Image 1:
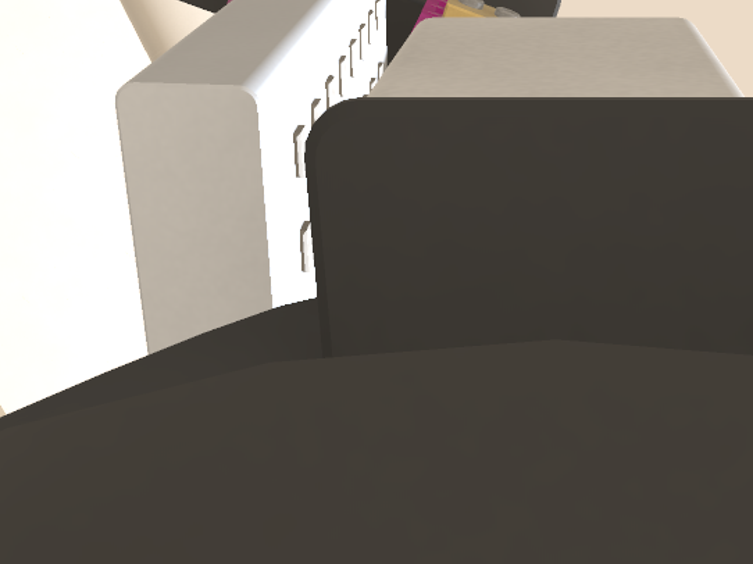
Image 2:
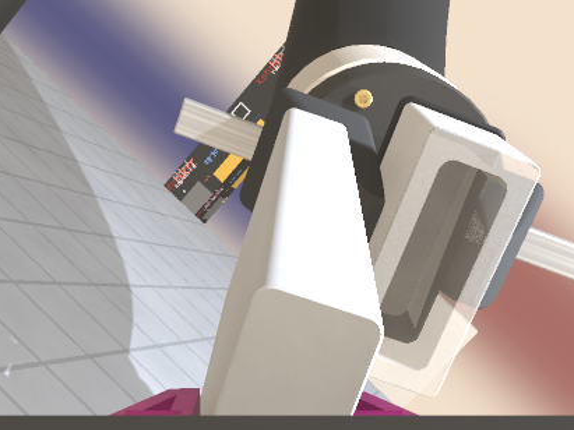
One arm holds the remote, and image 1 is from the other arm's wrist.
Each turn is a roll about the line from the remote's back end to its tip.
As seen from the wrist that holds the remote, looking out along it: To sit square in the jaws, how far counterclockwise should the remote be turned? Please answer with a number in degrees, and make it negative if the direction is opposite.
17.9
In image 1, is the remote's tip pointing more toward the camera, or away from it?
Toward
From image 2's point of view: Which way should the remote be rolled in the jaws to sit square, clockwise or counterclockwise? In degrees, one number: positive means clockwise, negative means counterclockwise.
-17.9
